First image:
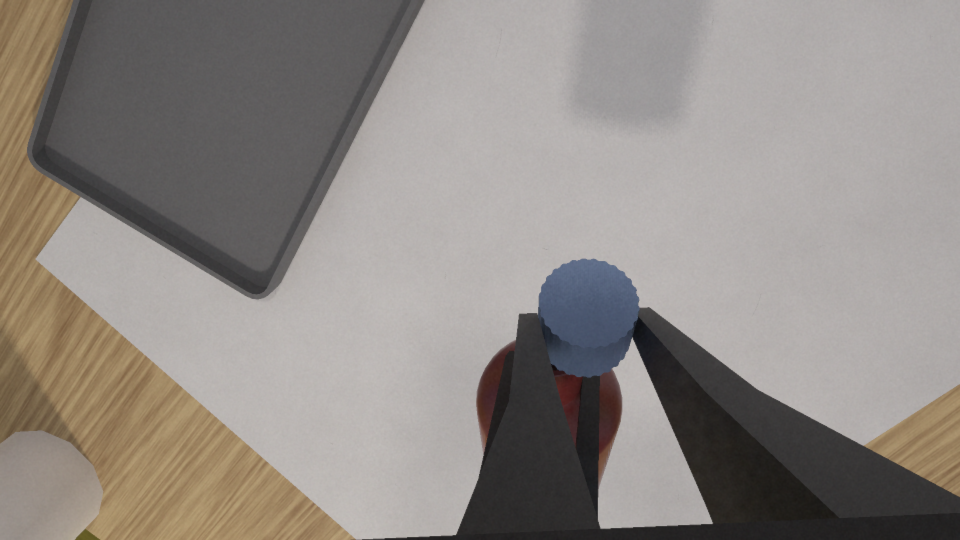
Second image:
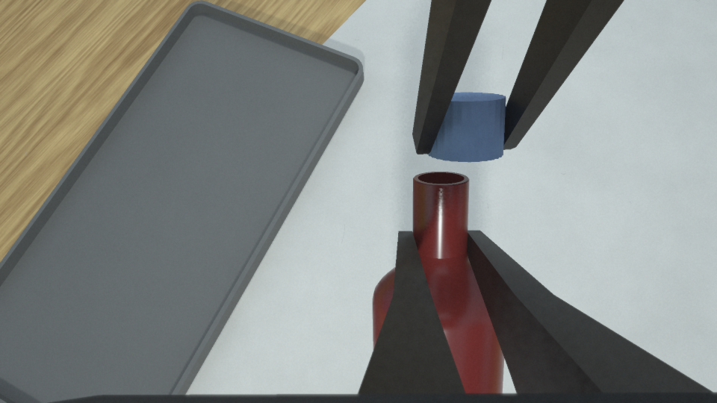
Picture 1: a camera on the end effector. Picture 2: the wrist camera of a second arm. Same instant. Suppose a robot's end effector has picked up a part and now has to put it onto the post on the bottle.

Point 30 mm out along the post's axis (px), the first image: (558,277)
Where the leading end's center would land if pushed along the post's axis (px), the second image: (464,177)
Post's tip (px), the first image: (553,344)
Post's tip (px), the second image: (441,177)
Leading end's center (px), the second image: (464,153)
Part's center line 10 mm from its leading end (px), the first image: (587,312)
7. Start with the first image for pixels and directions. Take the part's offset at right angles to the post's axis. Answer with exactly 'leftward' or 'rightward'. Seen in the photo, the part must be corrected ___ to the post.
leftward
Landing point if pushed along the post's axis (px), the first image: (581,346)
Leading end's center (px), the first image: (583,333)
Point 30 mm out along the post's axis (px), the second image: (443,60)
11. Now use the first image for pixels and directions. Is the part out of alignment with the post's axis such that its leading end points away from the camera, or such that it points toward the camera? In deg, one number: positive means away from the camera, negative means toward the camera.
0.0
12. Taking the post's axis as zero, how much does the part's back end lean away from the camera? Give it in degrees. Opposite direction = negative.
0.0
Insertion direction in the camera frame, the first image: [0.04, 0.49, 0.87]
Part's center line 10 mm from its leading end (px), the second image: (466,115)
